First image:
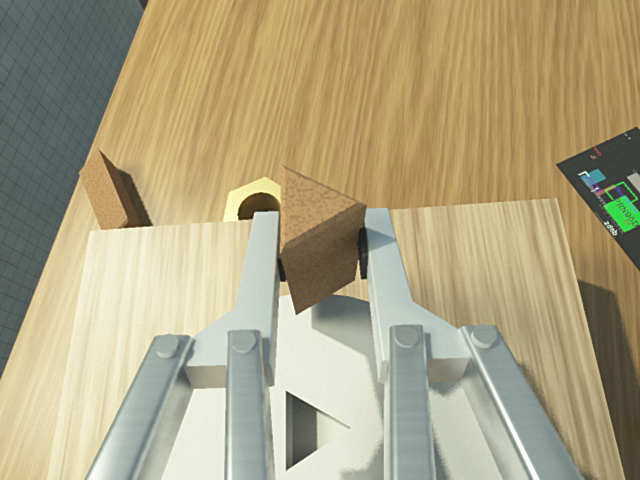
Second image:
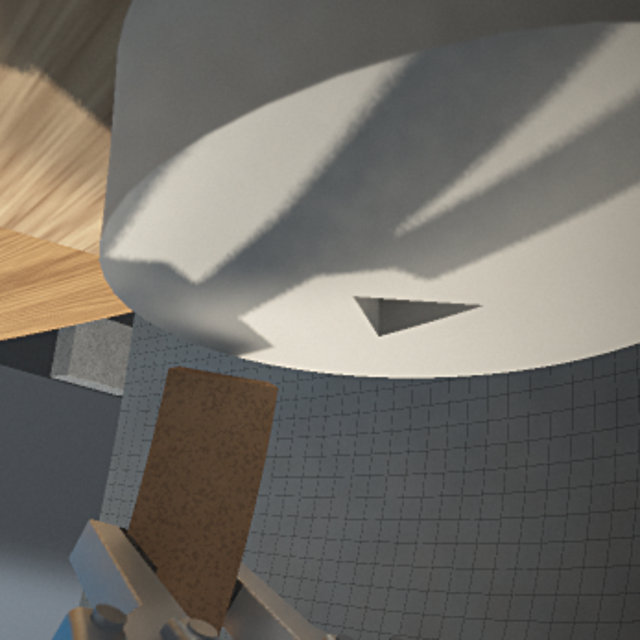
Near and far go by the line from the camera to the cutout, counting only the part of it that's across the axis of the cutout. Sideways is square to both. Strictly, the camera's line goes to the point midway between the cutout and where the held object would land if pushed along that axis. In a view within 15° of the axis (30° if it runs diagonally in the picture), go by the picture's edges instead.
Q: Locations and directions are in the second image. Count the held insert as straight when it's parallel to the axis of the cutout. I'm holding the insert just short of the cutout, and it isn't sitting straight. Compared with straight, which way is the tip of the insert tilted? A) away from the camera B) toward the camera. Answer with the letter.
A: A

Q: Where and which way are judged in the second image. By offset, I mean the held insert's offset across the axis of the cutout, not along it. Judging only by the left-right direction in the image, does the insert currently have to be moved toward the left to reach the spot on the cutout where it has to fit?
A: No

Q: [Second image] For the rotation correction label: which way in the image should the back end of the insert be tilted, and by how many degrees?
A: Right, 4°

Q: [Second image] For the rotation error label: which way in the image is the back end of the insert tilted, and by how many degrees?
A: Left, 4°

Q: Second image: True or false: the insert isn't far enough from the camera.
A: False

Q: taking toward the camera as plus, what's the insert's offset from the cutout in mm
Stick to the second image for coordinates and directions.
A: -29.6 mm
